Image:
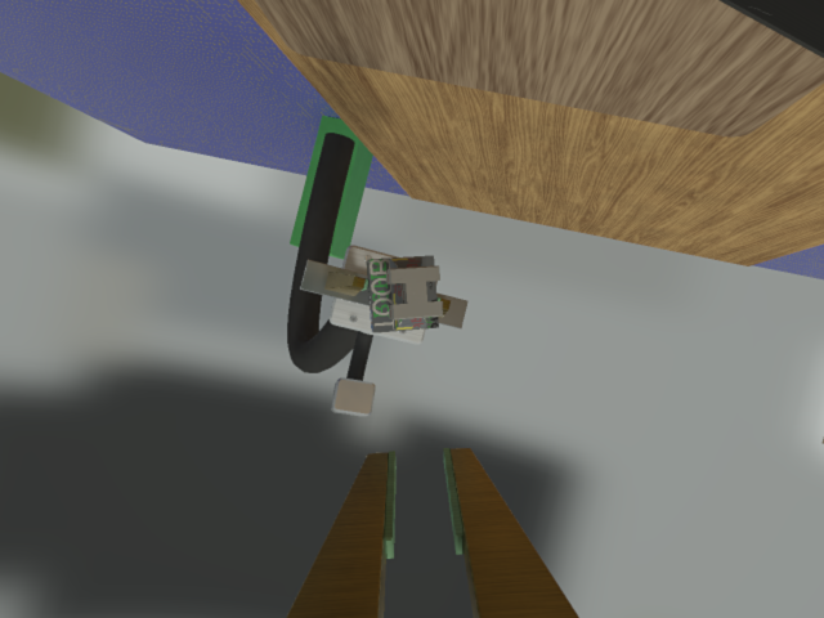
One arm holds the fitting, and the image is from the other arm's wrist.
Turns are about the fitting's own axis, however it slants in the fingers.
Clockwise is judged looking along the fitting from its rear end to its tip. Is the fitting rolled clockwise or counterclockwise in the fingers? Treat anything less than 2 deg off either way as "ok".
Clockwise

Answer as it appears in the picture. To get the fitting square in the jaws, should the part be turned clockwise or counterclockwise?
Clockwise
